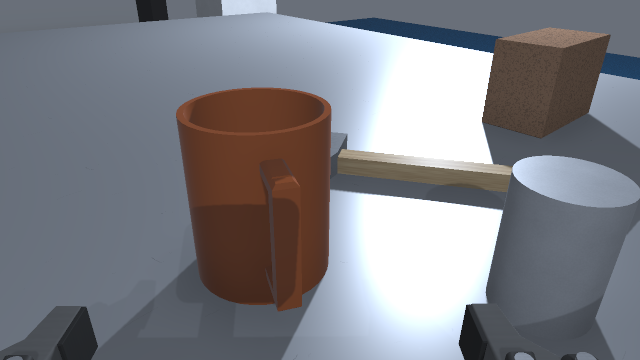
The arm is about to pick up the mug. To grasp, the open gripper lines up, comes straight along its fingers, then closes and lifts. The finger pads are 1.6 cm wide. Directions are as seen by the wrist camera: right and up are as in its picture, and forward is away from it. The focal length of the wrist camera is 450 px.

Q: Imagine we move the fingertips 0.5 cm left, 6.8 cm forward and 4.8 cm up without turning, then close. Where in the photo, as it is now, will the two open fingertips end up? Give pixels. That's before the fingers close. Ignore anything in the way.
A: (160, 168) and (403, 167)

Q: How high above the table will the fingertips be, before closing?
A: 8.6 cm

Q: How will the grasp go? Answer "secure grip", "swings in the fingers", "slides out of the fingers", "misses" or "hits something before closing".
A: secure grip
